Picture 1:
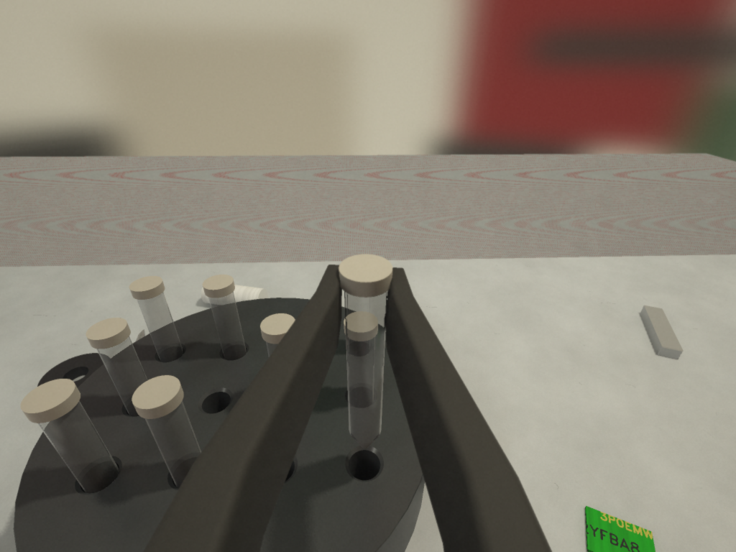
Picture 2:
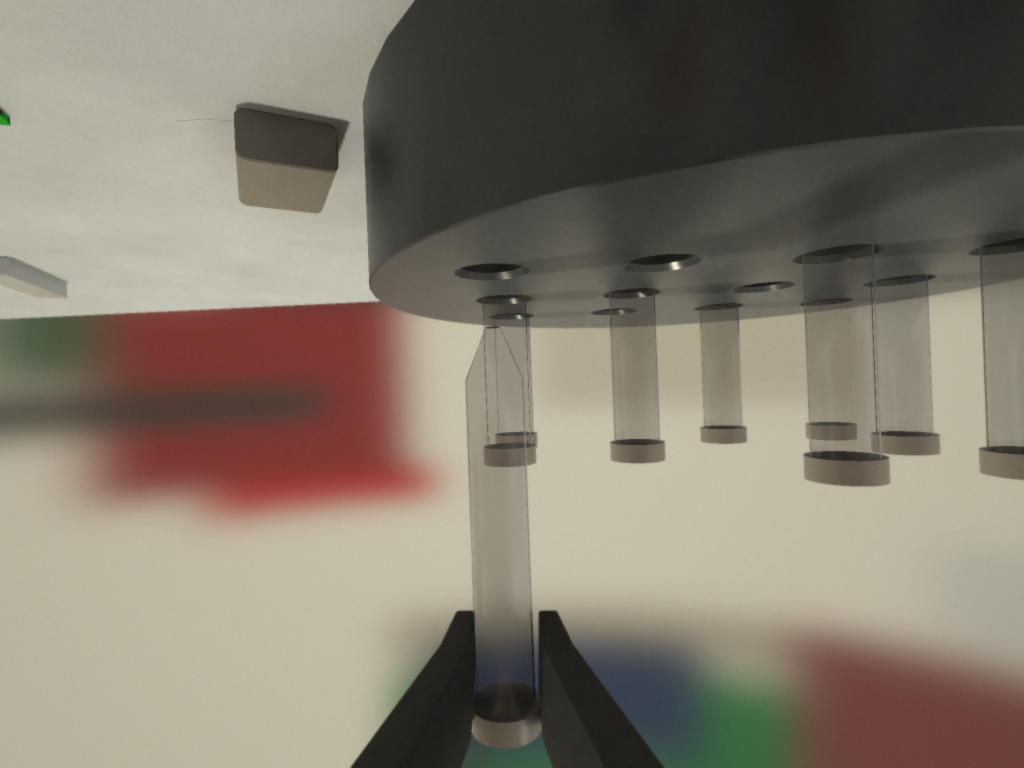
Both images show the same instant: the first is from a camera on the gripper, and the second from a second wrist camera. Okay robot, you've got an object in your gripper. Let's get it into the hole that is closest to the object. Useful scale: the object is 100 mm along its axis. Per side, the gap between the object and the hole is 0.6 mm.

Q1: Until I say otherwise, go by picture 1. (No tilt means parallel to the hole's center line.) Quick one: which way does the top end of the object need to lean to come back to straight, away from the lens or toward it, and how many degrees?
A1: Away from the lens, 2.0°

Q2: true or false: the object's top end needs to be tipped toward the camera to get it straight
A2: false
